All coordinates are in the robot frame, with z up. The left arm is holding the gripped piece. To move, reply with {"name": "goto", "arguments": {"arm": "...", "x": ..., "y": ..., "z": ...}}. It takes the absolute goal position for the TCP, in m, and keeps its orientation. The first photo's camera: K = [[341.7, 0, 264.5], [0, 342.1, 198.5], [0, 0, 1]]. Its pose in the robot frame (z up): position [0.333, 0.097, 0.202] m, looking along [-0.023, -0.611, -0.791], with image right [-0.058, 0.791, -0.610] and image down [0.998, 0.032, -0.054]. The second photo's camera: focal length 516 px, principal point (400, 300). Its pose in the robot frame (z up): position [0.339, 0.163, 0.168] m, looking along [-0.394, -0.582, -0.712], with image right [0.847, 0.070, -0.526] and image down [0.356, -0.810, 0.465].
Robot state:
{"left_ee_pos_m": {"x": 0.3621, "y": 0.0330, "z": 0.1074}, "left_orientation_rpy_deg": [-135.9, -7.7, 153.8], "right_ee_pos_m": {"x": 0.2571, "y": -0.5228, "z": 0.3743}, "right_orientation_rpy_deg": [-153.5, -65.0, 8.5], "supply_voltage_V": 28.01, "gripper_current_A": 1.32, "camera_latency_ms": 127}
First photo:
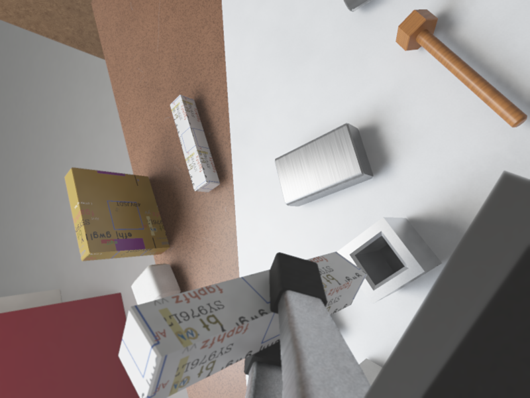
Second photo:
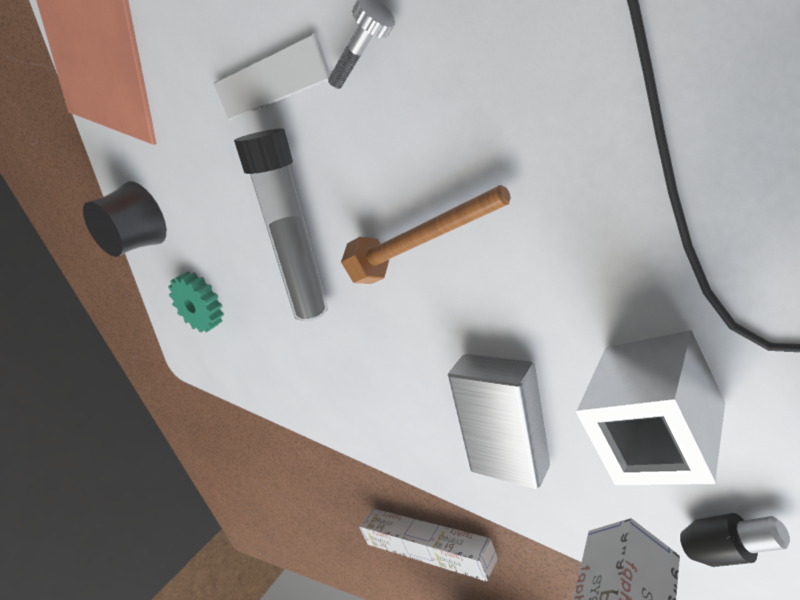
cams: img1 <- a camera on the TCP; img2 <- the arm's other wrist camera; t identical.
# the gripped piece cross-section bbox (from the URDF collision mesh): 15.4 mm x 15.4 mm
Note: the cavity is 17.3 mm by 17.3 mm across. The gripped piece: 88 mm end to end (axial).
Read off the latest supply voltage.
28.01 V
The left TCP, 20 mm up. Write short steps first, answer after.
Now at {"x": 0.3621, "y": 0.0330, "z": 0.1074}
Move by {"x": 0.0000, "y": 0.0000, "z": 0.0200}
x: 0.3621 + 0.0000 = 0.3621
y: 0.0330 + 0.0000 = 0.0330
z: 0.1074 + 0.0200 = 0.1274
Answer: {"name": "goto", "arguments": {"arm": "left", "x": 0.3621, "y": 0.0330, "z": 0.1274}}
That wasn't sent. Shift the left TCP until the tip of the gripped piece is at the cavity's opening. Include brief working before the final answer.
Now at {"x": 0.3621, "y": 0.0330, "z": 0.1074}
Move by {"x": -0.0042, "y": 0.0021, "z": -0.0320}
x: 0.3621 - 0.0042 = 0.3579
y: 0.0330 + 0.0021 = 0.0351
z: 0.1074 - 0.0320 = 0.0754
Answer: {"name": "goto", "arguments": {"arm": "left", "x": 0.3579, "y": 0.0351, "z": 0.0754}}
